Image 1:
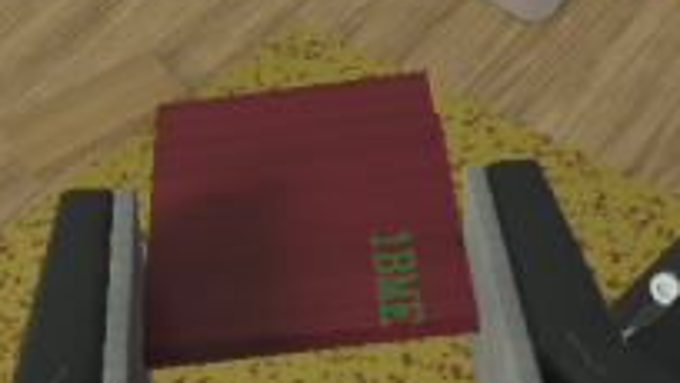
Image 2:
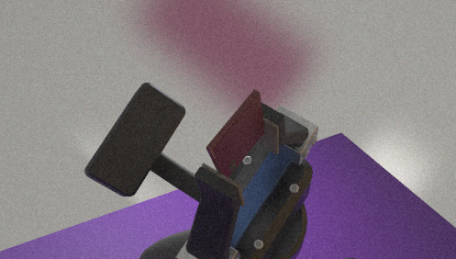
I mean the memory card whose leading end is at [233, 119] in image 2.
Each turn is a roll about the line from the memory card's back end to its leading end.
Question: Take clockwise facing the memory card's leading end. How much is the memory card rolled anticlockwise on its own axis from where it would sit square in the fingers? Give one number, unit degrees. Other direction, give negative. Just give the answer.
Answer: -5

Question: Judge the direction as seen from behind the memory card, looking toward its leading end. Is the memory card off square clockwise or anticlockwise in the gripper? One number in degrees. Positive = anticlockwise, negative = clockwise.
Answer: 5

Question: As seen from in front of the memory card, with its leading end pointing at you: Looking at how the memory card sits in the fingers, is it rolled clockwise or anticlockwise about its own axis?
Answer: Clockwise
